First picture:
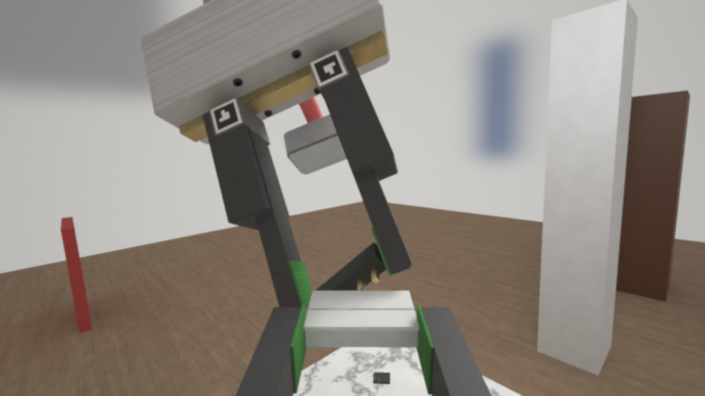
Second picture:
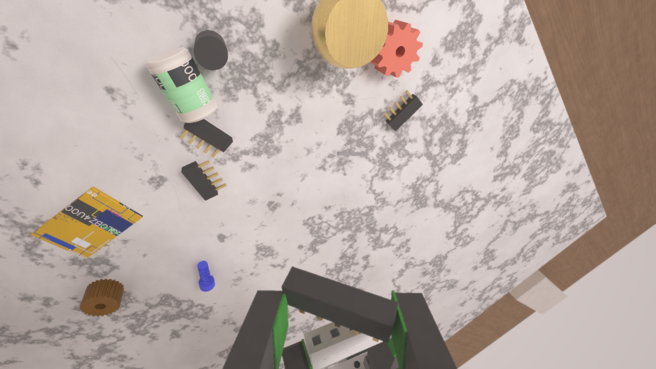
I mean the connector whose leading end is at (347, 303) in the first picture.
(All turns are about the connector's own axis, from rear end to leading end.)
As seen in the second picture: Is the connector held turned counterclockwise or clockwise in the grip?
clockwise
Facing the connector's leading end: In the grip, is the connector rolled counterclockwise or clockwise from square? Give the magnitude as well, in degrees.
19° counterclockwise
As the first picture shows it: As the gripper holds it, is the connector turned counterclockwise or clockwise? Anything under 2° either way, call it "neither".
counterclockwise
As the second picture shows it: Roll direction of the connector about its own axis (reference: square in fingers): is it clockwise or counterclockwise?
clockwise
